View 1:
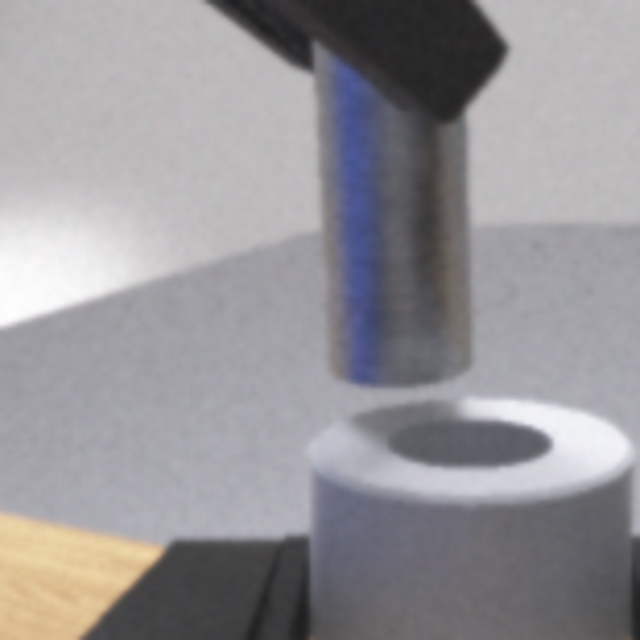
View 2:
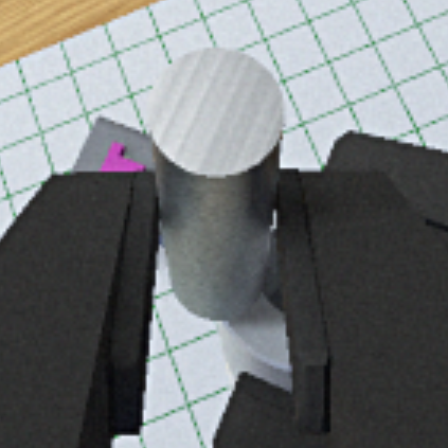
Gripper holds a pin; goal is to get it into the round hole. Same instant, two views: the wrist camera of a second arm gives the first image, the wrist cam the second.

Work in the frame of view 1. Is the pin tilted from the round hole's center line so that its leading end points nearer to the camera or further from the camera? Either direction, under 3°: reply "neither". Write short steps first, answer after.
If it were straight, the pin would be seen about 75° from end-on
It's seen about 71° from end-on
Its rear end leans 75 - 71 = 4° nearer to the camera, so its leading end points further from the camera
So: Further
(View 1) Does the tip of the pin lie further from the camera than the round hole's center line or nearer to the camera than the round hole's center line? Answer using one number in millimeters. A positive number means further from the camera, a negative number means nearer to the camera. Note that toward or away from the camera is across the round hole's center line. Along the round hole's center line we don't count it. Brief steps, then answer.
View 1: leading end at (401, 363), round hole at (470, 442)
View 2: leading end at (217, 270), round hole at (307, 267)
Let g be the gap along the axis, d the offset away from view 1's camera, and s the offset to the right in view 1
s ≈ -4.2 mm
In view 1 it looks 4.9 mm out along the axis: 0.95 g + 0.3 d + 0.01 s = 4.9
In view 2 it looks -8.3 mm across the axis (right is positive): -0.94 d + 0.35 s = -8.3
Solving: g = 2.9 mm, d = 7.3 mm
So: 7.3
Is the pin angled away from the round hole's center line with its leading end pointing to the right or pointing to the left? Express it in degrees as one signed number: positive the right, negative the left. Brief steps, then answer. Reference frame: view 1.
Leading end at (401, 363)
10 mm back along its center line: (395, 208)
If it were straight, that would be at (399, 205)
The difference has a component of 4.3 px to the left
At about 16.33 px/mm, that's 4.3 / 16.33 = 0.3 mm
Its rear end leans asin(0.3 / 10) = 2° that way, so its leading end points to the right
So: 2
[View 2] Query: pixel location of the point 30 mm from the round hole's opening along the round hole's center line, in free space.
(306, 129)
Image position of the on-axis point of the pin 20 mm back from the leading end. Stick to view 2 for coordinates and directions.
(216, 197)
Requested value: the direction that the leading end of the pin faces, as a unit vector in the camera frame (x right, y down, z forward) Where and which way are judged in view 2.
[0.01, 0.54, 0.84]
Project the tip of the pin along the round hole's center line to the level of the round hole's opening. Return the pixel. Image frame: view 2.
(219, 280)
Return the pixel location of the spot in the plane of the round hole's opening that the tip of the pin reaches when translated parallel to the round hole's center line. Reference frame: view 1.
(401, 407)
